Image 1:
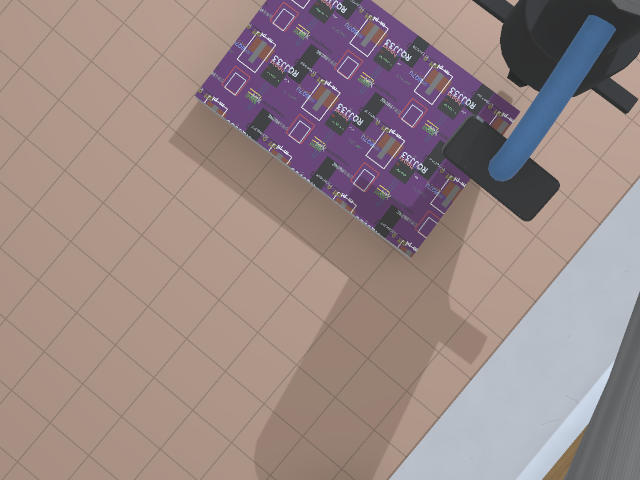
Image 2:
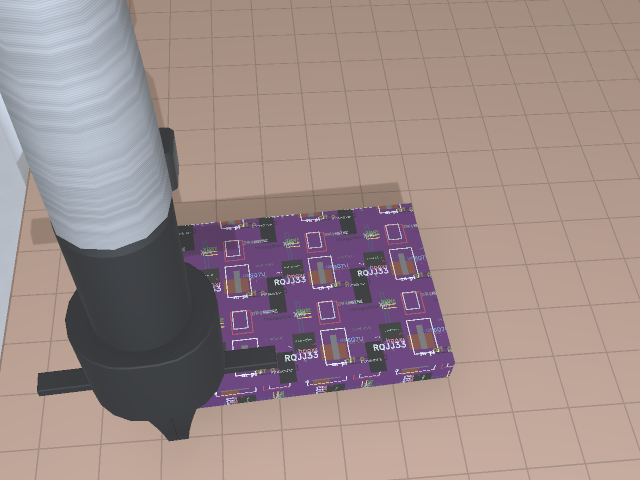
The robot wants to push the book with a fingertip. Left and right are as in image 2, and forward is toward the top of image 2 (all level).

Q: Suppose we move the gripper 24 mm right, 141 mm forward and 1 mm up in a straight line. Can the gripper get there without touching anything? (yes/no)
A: no
